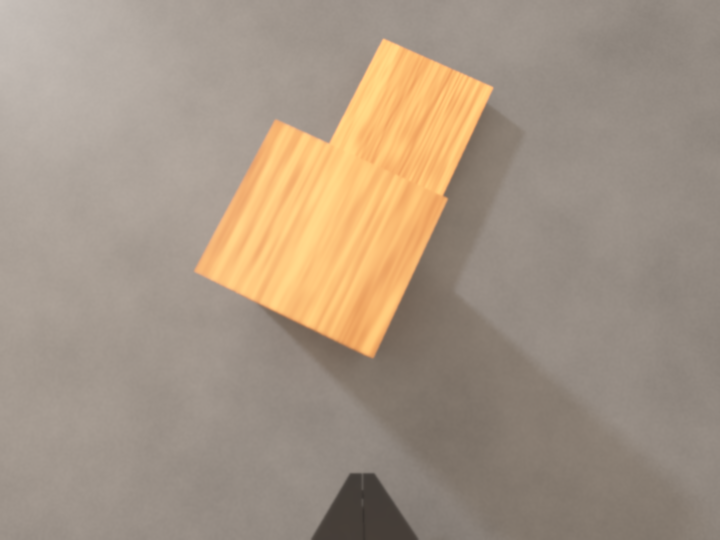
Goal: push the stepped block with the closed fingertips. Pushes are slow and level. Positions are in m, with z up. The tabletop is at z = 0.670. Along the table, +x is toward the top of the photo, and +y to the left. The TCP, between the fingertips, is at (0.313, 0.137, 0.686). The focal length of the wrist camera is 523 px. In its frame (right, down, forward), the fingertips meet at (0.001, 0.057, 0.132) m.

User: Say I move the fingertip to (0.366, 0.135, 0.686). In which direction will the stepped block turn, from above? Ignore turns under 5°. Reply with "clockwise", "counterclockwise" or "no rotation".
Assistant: counterclockwise
